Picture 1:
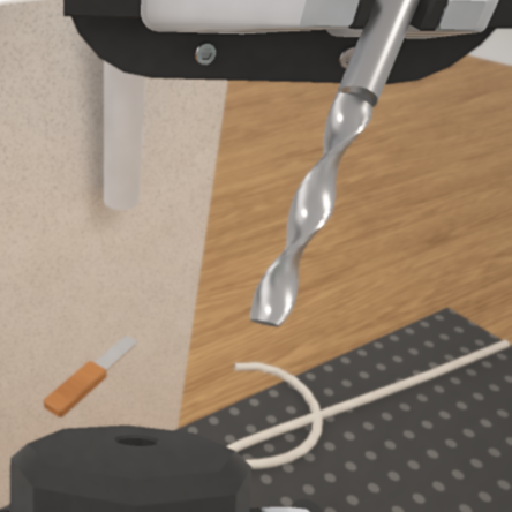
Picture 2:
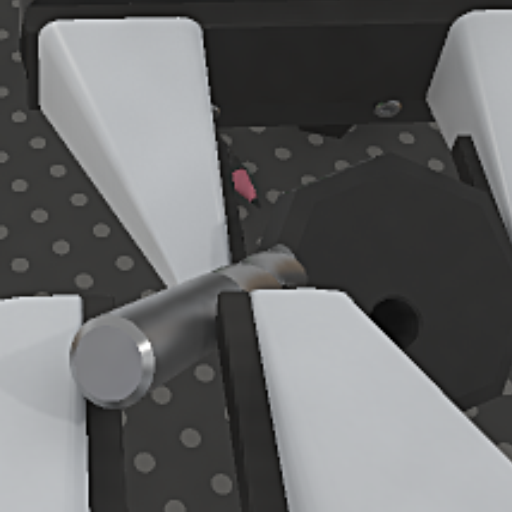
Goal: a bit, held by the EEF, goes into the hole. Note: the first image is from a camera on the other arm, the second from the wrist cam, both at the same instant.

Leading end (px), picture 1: (264, 323)
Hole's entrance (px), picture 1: (136, 440)
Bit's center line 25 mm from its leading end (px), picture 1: (329, 164)
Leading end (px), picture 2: (288, 267)
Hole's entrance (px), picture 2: (395, 324)
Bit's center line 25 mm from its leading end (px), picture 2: (241, 293)
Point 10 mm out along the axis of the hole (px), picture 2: (417, 329)
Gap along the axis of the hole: 19.6 mm
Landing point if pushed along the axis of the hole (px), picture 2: (261, 265)
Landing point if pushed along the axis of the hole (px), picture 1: (258, 456)
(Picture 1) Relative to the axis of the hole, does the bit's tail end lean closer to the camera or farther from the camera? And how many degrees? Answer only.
9° farther
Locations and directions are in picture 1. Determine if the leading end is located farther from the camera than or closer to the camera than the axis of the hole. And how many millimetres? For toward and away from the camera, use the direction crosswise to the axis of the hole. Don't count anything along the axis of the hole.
4.2 mm closer
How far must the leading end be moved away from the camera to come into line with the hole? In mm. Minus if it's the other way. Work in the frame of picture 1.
4.2
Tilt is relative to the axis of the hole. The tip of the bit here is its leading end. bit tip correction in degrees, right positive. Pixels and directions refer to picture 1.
20
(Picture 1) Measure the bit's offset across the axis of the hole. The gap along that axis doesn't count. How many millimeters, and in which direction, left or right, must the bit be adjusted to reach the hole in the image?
18.4 mm, left
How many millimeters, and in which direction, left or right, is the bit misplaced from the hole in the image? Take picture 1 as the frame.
18.4 mm, right
